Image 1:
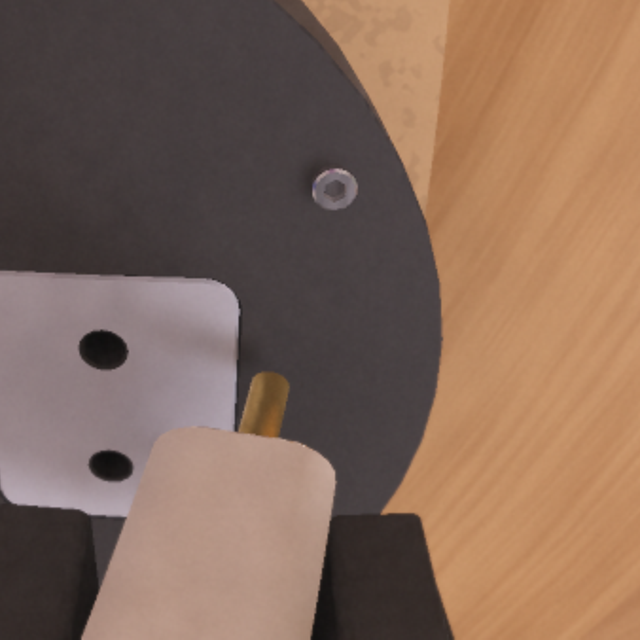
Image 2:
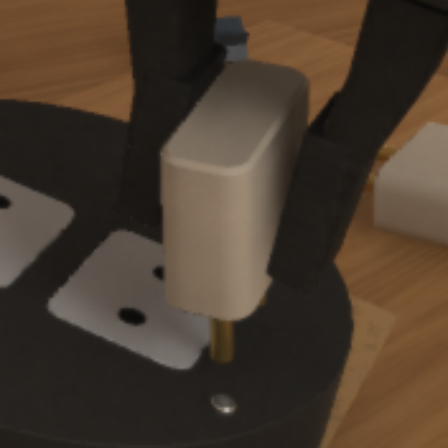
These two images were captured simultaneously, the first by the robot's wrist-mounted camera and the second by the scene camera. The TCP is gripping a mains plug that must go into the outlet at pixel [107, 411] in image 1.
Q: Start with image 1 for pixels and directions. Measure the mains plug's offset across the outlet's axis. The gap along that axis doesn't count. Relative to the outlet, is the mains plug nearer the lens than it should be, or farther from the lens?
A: Farther
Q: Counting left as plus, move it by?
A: 19.8 mm
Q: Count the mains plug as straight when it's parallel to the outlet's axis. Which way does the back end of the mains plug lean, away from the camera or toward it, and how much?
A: Away from the camera, 8 degrees.
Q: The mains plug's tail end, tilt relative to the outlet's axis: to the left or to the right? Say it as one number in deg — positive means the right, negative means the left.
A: -11
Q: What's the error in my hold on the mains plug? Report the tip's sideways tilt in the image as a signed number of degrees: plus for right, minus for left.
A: 11°
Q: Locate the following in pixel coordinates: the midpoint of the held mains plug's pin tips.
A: (267, 435)
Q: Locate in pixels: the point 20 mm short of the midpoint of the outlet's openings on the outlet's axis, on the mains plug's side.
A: (85, 530)
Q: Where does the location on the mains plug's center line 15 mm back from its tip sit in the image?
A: (243, 533)
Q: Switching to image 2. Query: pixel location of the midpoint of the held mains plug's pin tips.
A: (238, 329)
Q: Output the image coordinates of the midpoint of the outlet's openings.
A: (149, 294)
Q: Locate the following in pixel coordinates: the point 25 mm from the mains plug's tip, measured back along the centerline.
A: (237, 223)
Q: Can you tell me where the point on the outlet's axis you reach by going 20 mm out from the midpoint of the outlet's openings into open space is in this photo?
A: (171, 210)
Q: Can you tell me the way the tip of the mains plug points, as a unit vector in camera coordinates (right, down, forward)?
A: [0.04, 0.92, 0.38]
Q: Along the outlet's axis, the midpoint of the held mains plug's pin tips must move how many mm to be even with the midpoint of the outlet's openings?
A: 1.8 mm
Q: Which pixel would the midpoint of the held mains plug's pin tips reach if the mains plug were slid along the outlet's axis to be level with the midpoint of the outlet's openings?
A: (236, 337)
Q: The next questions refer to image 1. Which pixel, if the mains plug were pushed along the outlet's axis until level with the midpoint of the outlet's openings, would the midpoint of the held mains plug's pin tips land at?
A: (266, 425)
